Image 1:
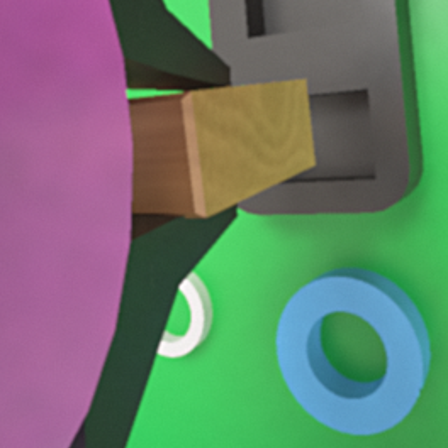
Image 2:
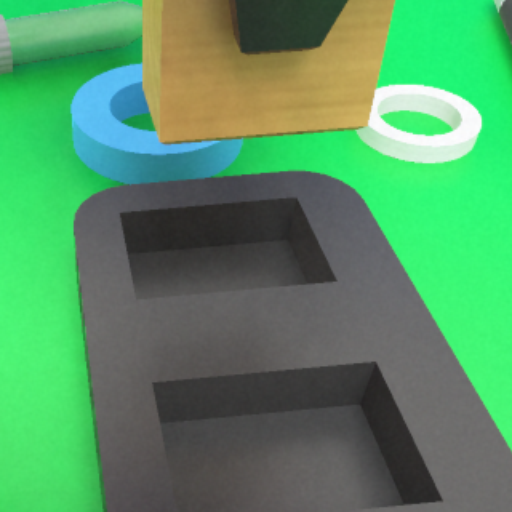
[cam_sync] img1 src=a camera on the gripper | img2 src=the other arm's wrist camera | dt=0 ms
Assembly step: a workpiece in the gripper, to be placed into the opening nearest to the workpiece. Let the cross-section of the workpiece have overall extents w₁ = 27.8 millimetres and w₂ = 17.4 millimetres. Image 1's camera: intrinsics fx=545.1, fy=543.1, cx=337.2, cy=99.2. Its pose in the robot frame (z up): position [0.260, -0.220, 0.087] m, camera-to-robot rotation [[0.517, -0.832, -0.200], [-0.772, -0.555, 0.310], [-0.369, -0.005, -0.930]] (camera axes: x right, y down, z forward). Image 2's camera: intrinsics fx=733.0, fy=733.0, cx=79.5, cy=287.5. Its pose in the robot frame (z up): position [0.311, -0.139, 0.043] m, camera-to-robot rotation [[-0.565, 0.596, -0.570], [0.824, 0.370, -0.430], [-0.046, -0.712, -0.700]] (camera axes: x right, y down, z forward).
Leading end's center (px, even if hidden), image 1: (252, 125)
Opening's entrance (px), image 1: (311, 138)
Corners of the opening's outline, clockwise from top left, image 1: (252, 100), (368, 88), (376, 179), (259, 184)
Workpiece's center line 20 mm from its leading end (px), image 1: (195, 140)
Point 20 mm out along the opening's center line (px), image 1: (274, 143)
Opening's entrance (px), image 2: (221, 245)
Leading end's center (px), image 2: (247, 111)
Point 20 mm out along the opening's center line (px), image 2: (233, 147)
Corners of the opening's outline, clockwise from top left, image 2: (119, 212), (296, 197), (337, 281), (136, 299)
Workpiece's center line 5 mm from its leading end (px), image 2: (250, 78)
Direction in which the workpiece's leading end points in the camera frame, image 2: [0.05, 0.77, 0.63]
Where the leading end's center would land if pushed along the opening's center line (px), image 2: (227, 261)
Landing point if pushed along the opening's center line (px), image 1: (309, 121)
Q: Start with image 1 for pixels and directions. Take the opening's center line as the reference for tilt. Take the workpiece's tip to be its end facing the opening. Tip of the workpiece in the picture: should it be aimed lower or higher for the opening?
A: lower
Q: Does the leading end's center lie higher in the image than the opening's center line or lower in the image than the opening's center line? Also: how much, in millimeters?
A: 4.4 mm higher
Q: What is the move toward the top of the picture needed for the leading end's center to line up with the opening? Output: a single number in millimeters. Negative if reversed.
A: -4.4
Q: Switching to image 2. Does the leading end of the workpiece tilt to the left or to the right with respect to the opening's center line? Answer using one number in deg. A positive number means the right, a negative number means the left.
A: 1.5
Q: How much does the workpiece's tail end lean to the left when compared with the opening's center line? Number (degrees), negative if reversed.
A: 1.5
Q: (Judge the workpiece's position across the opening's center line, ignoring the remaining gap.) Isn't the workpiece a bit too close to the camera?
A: Yes
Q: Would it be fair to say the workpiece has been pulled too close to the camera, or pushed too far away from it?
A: pulled
